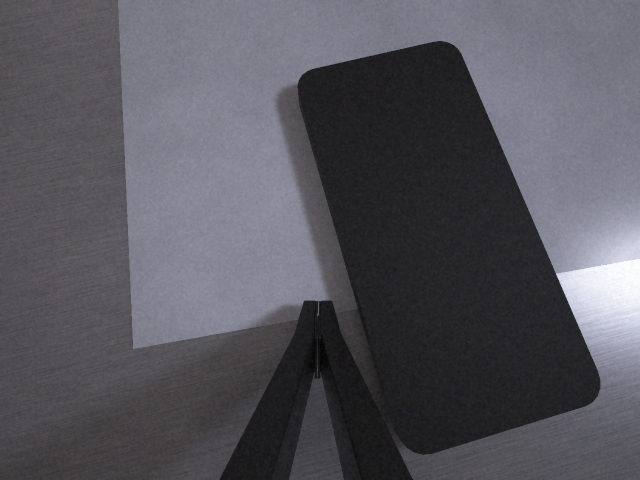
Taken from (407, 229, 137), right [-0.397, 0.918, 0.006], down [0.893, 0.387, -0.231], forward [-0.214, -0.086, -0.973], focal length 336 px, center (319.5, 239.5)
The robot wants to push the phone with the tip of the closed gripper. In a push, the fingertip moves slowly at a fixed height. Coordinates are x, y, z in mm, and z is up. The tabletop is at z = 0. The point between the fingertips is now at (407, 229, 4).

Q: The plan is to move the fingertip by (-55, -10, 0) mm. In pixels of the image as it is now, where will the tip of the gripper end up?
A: (348, 186)

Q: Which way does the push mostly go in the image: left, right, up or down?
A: up

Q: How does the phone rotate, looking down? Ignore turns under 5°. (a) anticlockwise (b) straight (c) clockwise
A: c
